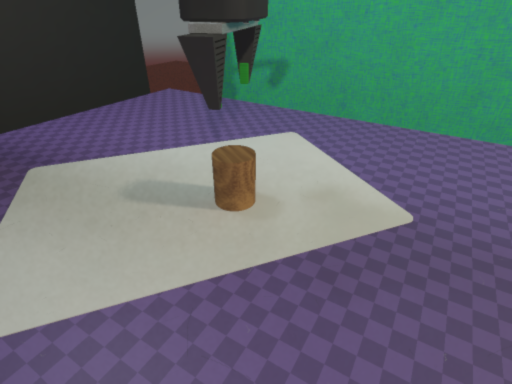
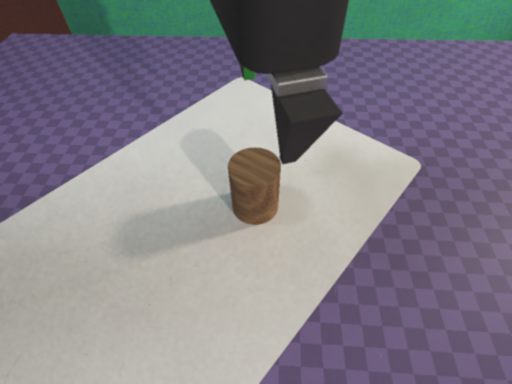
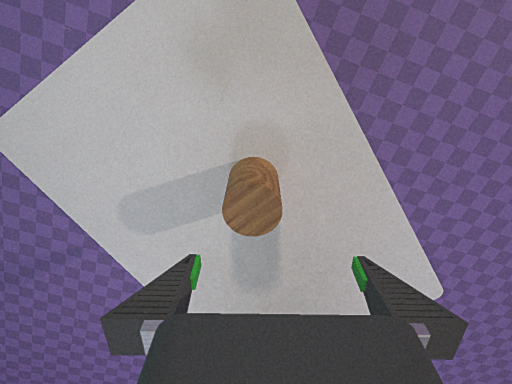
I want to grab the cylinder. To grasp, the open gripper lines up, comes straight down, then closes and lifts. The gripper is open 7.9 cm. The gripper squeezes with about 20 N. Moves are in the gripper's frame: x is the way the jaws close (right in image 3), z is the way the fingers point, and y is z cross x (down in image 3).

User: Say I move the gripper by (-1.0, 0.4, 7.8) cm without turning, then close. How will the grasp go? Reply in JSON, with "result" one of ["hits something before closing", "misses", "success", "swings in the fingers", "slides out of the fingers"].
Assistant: {"result": "success"}

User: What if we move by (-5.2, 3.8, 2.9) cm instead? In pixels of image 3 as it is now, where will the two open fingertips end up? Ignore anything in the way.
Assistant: (134, 277) and (253, 278)

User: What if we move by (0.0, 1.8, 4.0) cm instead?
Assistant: (213, 242) and (331, 244)

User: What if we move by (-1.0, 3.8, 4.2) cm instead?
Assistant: (200, 264) and (313, 266)

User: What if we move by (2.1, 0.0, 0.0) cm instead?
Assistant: (240, 260) and (391, 262)

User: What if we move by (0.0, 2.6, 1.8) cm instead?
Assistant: (209, 274) and (337, 276)

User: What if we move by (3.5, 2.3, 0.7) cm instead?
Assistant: (266, 285) and (404, 286)

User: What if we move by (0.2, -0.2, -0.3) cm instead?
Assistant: (203, 260) and (357, 262)
